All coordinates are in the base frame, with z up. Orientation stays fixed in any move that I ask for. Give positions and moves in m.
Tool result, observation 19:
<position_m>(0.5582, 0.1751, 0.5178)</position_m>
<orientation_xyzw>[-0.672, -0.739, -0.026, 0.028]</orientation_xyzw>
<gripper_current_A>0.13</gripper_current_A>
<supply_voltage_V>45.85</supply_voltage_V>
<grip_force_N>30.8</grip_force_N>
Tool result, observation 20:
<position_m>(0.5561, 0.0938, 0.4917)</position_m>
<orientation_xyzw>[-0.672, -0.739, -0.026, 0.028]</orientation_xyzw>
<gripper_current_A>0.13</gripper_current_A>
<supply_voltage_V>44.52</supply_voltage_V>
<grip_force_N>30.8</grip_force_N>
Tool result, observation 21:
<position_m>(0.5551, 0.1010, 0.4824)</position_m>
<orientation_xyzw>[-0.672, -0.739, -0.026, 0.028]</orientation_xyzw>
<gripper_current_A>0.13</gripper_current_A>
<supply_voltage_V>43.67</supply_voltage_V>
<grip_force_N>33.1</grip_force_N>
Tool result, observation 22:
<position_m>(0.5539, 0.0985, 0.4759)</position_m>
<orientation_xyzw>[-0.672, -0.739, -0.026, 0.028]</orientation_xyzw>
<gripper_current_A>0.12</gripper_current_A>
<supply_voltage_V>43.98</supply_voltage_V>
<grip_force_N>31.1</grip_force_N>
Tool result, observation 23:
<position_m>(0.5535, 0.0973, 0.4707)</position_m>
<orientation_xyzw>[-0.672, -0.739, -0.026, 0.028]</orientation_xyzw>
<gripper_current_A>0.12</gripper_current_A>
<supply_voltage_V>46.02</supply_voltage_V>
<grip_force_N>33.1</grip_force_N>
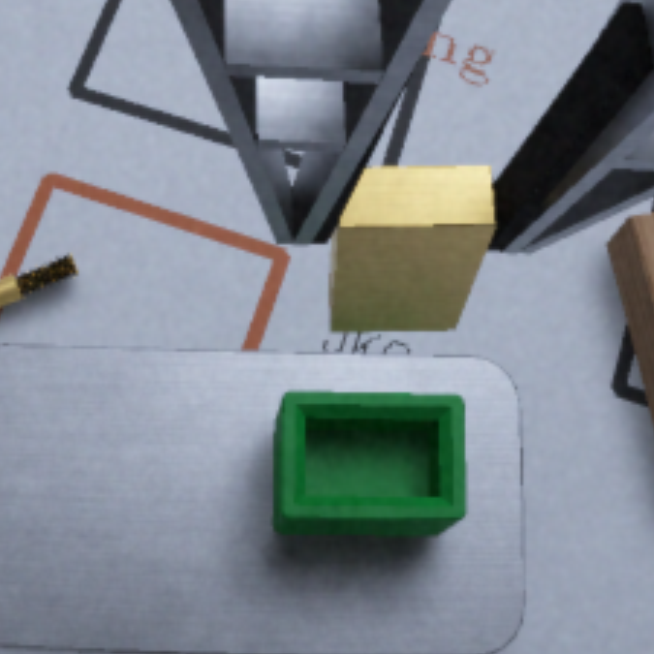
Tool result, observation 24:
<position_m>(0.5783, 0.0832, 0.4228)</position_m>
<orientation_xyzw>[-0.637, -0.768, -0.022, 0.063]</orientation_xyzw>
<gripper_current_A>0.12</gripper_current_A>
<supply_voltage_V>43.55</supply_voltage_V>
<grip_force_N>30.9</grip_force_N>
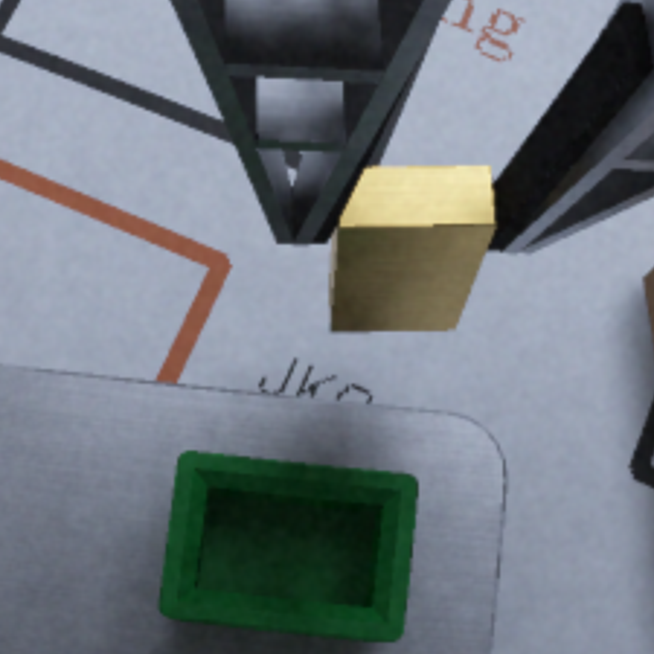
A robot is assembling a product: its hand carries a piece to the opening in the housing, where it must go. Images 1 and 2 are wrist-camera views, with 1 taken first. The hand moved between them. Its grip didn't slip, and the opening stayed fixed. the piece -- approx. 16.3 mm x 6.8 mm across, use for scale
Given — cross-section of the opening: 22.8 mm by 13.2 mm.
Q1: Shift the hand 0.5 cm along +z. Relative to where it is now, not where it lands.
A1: (0.0000, 0.0000, 0.0050)

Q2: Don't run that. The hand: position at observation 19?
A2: (0.5582, 0.1751, 0.5178)
